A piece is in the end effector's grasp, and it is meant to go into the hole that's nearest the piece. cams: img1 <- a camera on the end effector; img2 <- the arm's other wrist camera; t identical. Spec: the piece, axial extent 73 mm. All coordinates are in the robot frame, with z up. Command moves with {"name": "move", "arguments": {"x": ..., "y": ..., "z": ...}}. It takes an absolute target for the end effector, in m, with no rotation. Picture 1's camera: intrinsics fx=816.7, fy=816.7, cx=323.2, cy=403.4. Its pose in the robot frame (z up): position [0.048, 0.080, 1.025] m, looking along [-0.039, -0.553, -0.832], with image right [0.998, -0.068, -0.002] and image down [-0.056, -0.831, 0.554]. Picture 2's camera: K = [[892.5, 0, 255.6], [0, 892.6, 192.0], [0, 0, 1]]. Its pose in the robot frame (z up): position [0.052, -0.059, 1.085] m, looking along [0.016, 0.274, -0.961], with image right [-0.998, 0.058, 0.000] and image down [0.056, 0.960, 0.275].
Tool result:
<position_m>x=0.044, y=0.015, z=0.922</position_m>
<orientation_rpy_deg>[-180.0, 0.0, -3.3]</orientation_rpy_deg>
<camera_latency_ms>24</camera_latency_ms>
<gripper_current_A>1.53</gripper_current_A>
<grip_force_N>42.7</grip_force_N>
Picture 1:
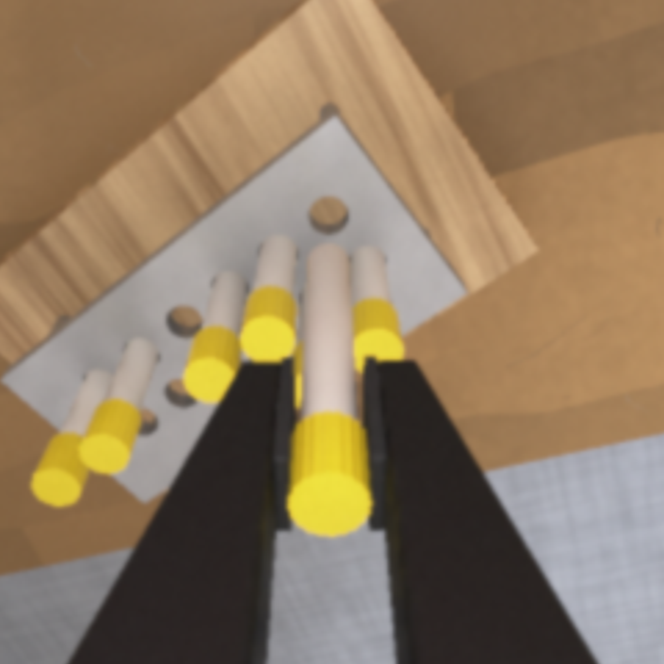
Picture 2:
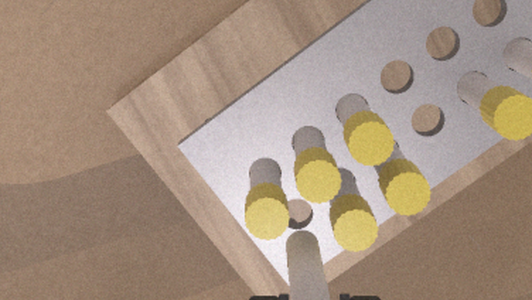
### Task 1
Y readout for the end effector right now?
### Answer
0.015

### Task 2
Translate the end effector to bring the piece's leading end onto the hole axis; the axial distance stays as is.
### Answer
{"name": "move", "arguments": {"x": 0.044, "y": 0.015, "z": 0.922}}

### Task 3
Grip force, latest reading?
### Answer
42.7 N

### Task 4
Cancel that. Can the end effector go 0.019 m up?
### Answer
{"name": "move", "arguments": {"x": 0.044, "y": 0.015, "z": 0.941}}
